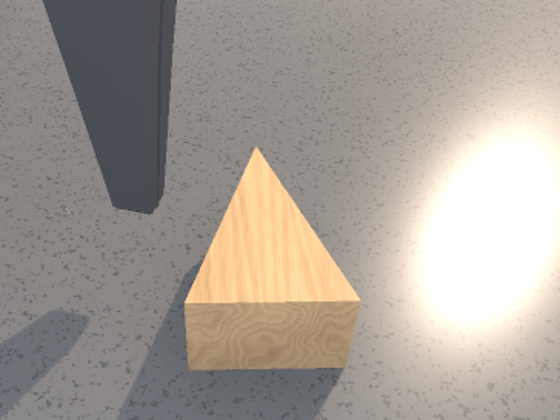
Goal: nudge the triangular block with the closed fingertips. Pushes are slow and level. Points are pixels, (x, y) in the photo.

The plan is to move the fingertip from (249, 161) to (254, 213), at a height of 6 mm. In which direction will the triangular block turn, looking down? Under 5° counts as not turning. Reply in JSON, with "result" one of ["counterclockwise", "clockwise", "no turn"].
{"result": "no turn"}
